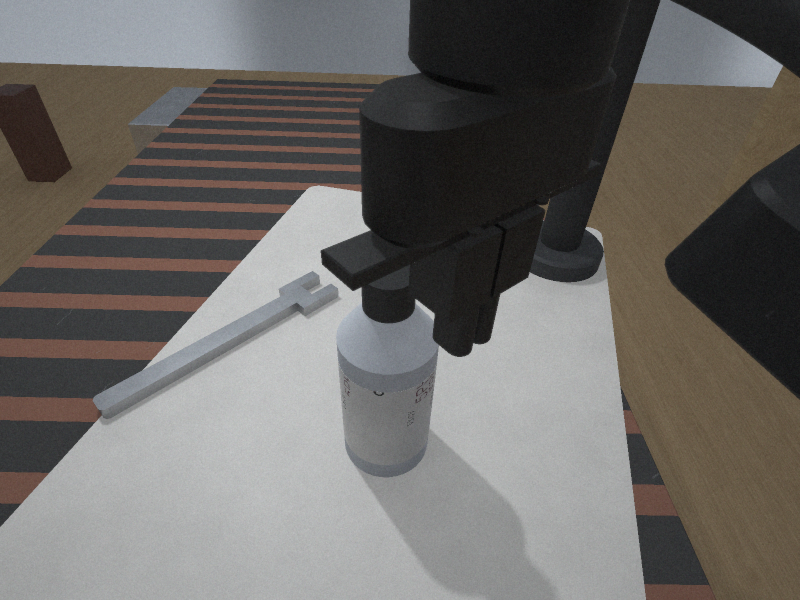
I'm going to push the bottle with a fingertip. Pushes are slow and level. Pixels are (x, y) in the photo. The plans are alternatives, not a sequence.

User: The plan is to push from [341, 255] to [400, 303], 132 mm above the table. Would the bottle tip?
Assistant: Yes

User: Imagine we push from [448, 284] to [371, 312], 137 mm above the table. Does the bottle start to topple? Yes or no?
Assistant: Yes
